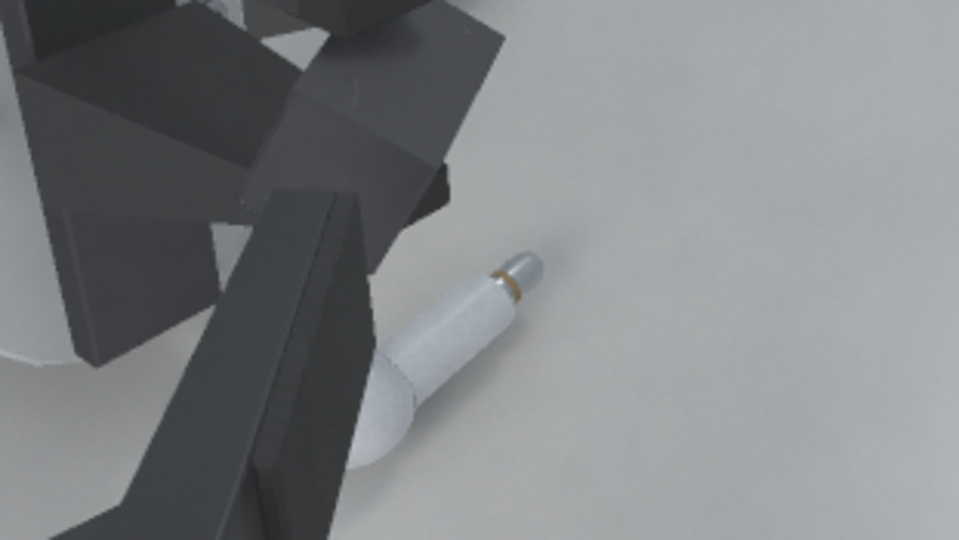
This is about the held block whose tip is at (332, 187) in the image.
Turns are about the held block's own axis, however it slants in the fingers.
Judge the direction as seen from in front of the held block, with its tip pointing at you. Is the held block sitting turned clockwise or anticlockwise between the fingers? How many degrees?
29° clockwise
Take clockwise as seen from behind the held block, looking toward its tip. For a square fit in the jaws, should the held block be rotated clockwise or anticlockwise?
clockwise
